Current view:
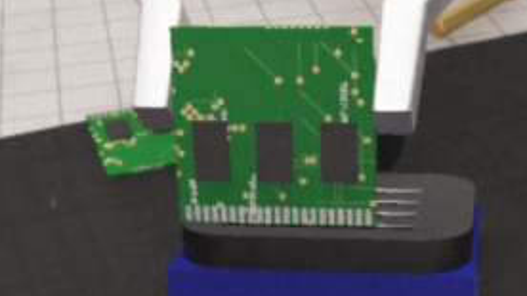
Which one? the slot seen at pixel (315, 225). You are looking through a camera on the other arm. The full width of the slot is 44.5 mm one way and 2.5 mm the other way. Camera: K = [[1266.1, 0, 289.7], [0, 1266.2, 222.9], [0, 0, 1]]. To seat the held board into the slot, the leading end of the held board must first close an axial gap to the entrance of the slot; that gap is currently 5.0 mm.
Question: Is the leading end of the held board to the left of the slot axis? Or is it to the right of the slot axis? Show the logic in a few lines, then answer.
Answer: Leading end at [277, 223], slot at [315, 225]
Gap along the axis ≈ 5.0 mm
Pushed straight in, it lands at [278, 245]
Its miss has a component of 37.4 px to the left
Scale that way ≈ 4.42 px/mm
Offset = 37.4 / 4.42 = 8.5 mm
Answer: Left
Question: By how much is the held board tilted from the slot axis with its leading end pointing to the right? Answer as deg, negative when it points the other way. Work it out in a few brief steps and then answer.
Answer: Leading end at [277, 223]
30 mm back along its center line: [272, 89]
If it were straight, that would be at [273, 89]
The difference has a component of 0.8 px to the left
At about 4.7 px/mm, that's 0.8 / 4.7 = 0.2 mm
Its rear end leans asin(0.2 / 30) = 0° that way
Answer: 0
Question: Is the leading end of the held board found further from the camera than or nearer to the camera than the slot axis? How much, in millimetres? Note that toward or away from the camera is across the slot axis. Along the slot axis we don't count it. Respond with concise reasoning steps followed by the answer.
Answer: Leading end at [277, 223], slot at [315, 225]
Gap along the axis ≈ 5.0 mm
Pushed straight in, it lands at [278, 245]
Its miss has a component of 18.7 px nearer to the camera
Scale that way ≈ 1.45 px/mm
Offset = 18.7 / 1.45 = 12.9 mm
Answer: Nearer, 12.9 mm
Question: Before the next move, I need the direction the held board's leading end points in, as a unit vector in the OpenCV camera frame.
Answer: [0.03, 0.95, 0.32]
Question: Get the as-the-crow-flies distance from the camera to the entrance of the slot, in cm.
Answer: 29.3 cm
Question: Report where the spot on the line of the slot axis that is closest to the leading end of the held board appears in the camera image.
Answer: [314, 204]
